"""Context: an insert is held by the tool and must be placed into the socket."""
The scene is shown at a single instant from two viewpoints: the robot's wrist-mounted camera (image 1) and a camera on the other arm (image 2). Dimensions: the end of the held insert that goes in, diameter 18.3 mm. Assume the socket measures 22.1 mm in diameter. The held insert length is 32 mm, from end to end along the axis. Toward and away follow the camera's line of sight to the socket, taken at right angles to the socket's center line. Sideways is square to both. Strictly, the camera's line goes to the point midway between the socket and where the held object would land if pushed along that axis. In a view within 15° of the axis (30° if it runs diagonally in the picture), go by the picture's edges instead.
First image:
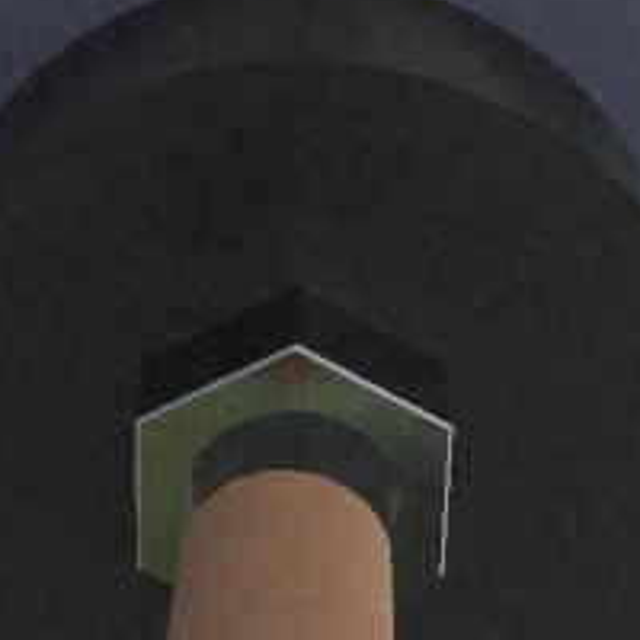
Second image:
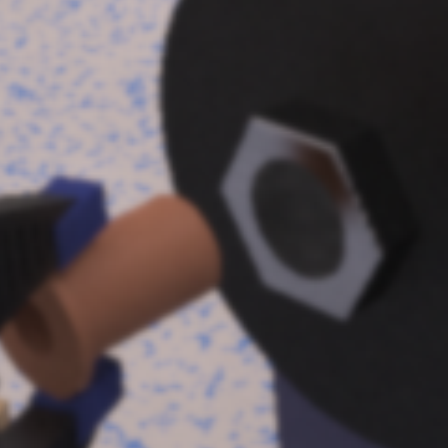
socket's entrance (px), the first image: x=292, y=501
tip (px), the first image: x=286, y=559
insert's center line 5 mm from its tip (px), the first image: x=283, y=606
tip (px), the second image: x=182, y=244
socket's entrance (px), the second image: x=297, y=219
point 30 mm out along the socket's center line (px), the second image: x=164, y=292
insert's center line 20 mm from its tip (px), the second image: x=89, y=295
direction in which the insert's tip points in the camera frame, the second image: [0.73, -0.37, 0.58]
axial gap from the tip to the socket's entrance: 17.2 mm
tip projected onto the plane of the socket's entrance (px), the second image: x=256, y=205
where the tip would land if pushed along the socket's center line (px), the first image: x=290, y=423

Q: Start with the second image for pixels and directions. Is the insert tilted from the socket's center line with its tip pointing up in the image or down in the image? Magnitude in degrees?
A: 0.4° up

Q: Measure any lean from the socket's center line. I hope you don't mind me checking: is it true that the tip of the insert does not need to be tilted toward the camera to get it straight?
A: Yes

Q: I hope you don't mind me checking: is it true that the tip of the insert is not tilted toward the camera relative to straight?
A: No

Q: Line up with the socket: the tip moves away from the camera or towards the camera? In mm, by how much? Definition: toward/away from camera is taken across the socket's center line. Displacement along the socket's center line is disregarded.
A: 7.9 mm towards

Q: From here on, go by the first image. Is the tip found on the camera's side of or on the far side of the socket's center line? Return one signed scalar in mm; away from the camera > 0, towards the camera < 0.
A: -9.6

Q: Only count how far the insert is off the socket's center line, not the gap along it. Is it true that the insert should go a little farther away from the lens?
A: Yes

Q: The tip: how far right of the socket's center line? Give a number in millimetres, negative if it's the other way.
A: -0.4

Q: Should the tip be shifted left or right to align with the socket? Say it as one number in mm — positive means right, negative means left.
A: 0.4
